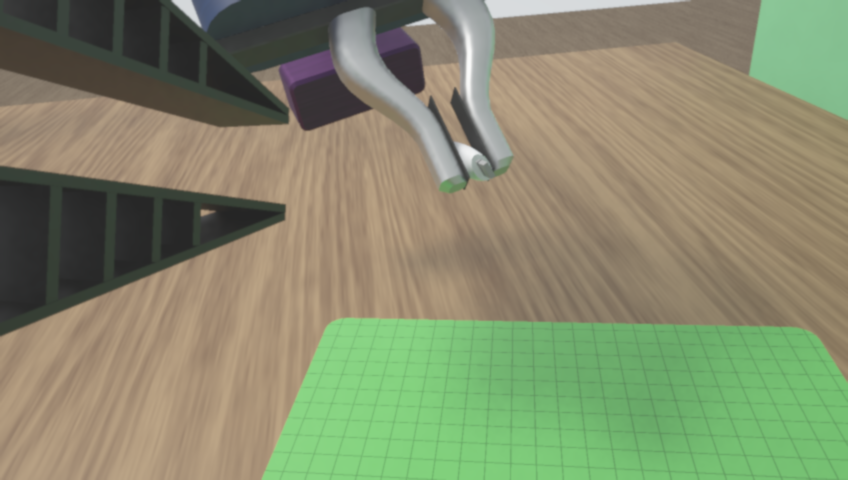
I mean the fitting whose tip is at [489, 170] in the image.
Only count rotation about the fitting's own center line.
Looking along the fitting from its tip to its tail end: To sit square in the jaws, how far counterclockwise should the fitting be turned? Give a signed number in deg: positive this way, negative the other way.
-16

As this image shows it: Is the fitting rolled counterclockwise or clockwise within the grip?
Counterclockwise

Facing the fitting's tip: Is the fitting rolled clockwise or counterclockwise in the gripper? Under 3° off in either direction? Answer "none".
Counterclockwise
